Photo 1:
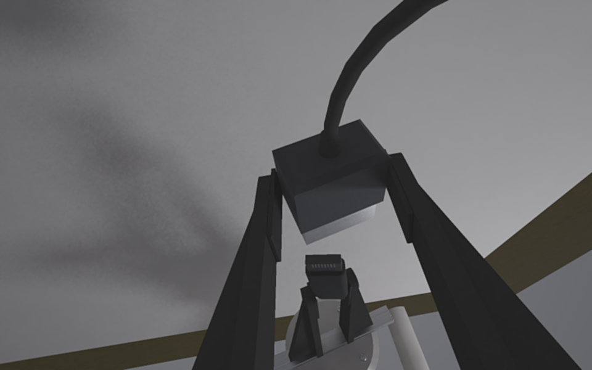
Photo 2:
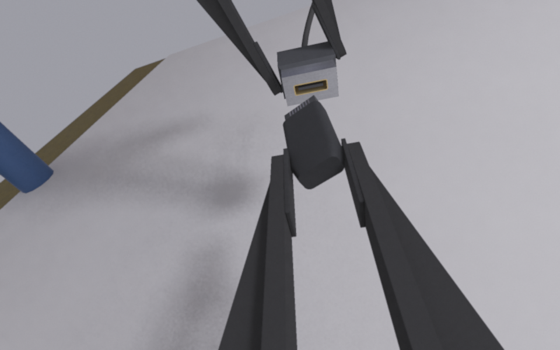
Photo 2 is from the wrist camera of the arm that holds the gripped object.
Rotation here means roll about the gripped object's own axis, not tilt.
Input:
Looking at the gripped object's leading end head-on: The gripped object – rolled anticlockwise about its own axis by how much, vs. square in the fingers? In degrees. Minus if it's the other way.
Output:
-25
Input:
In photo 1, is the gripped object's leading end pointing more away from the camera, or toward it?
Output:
Toward
